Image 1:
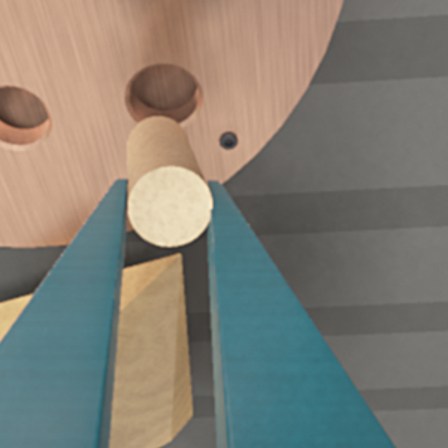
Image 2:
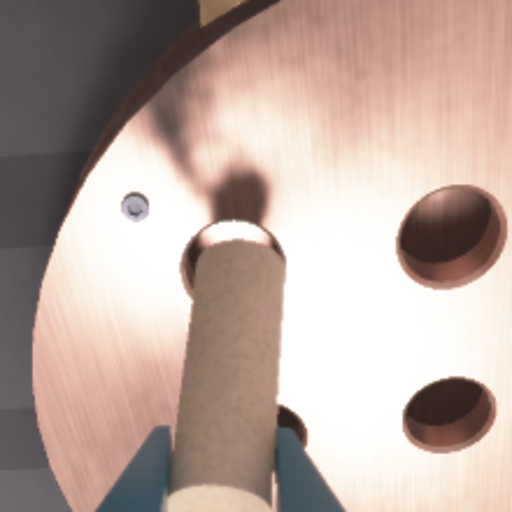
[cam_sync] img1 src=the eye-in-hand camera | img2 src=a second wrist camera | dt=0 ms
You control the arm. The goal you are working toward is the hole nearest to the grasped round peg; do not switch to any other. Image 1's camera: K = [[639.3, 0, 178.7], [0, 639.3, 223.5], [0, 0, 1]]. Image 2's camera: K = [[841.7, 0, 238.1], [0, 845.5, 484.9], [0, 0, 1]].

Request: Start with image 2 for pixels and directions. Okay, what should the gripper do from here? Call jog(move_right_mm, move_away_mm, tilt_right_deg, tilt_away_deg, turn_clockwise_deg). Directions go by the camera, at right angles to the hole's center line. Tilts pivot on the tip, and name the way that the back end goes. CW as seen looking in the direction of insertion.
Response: jog(-1.1, 5.1, 5, -21, 0)
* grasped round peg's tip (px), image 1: [158, 147]
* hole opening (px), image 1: [163, 99]
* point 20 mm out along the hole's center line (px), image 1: [162, 154]
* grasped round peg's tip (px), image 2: [241, 271]
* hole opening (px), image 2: [233, 270]
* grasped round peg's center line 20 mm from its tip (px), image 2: [230, 388]
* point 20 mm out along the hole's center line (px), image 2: [233, 337]
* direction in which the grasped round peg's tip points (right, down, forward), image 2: [0.07, -0.88, 0.46]
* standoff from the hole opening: 10.4 mm
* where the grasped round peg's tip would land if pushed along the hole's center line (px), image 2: [240, 239]
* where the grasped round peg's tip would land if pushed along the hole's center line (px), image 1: [159, 119]
